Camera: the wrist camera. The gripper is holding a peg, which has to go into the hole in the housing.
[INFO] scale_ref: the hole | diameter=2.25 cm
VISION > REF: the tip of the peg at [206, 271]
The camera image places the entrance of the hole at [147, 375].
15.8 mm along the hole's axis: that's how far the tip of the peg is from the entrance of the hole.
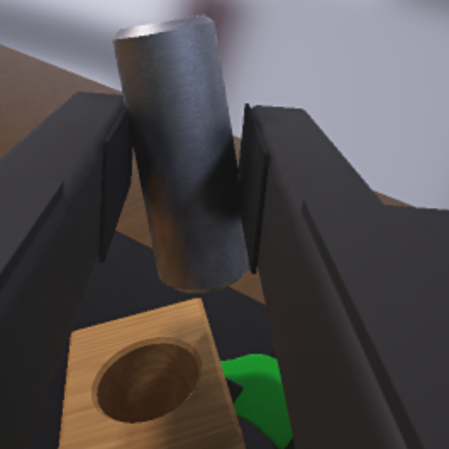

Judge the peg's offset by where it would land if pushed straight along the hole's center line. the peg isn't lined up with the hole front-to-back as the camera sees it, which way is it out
back, away from the camera

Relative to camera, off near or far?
Far

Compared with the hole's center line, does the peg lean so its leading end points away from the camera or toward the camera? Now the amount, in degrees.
4° toward

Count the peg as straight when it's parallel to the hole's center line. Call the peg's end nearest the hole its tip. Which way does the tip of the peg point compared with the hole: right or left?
Left

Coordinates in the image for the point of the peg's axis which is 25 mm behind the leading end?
[187, 167]

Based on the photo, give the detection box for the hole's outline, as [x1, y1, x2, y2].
[96, 339, 198, 419]

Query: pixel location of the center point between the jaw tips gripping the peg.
[187, 143]

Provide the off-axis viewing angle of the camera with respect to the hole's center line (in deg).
51

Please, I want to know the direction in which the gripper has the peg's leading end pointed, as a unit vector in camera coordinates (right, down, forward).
[0.17, 0.97, 0.16]

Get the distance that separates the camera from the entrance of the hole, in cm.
12.9 cm

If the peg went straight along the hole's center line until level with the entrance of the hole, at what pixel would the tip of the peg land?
[219, 330]

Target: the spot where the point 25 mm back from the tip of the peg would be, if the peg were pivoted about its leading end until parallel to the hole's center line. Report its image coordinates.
[184, 170]
